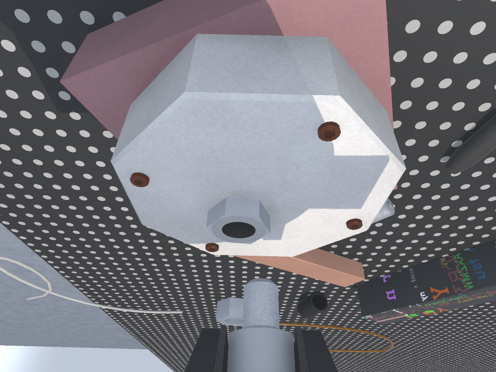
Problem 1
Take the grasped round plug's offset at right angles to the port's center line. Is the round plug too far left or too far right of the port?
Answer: right
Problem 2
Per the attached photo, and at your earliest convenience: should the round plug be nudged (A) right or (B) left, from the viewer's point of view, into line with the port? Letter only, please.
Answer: B
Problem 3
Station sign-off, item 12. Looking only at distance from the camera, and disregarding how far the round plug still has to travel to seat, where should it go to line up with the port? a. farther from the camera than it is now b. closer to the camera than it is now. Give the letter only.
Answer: b
